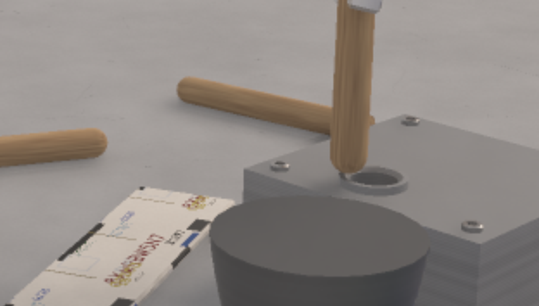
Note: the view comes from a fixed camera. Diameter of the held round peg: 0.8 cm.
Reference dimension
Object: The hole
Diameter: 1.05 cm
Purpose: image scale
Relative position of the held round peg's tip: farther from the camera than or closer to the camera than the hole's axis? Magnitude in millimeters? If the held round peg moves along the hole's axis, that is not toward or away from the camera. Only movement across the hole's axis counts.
Closer, 1.8 mm
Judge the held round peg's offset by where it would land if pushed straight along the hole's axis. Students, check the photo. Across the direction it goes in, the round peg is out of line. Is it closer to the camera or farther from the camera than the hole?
Closer
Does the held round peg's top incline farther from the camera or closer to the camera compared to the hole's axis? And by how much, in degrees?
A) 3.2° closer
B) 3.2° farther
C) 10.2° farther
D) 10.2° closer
C
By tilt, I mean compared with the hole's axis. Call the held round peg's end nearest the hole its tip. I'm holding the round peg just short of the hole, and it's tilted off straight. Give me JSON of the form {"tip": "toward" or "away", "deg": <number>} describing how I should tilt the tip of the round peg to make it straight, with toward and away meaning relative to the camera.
{"tip": "away", "deg": 10.2}
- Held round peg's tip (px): [347, 173]
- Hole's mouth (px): [373, 175]
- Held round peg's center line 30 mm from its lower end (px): [355, 31]
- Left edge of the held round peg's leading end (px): [339, 172]
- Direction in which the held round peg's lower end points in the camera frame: [-0.05, 1.00, 0.04]
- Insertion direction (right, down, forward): [-0.02, 0.98, 0.21]
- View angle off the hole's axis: 71.1°
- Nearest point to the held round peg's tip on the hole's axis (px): [374, 172]
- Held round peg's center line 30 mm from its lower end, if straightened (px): [354, 35]
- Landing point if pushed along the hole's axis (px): [347, 177]
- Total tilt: 10.2°
